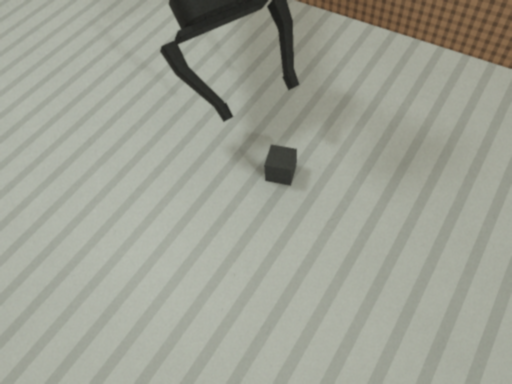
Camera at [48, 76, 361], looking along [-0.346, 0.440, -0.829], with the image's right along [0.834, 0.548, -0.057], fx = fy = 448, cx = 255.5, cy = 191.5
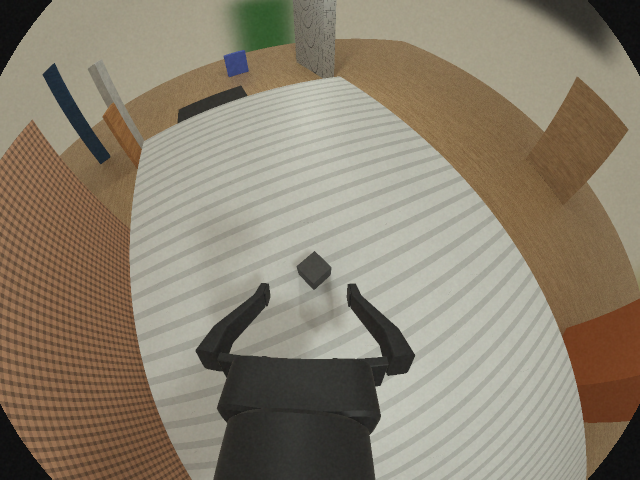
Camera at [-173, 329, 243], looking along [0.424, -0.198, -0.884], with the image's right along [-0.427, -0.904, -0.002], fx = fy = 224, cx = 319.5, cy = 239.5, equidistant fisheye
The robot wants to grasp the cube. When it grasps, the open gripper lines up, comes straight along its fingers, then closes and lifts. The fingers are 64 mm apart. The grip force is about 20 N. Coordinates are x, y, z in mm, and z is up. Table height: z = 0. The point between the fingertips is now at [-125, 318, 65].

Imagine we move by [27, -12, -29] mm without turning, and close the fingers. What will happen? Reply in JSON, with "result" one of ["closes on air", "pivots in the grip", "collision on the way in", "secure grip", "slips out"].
{"result": "closes on air"}

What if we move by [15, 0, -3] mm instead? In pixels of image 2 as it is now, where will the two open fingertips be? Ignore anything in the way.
[264, 275] and [338, 276]

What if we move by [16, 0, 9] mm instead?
[261, 270] and [339, 270]

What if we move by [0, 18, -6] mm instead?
[252, 299] and [327, 301]
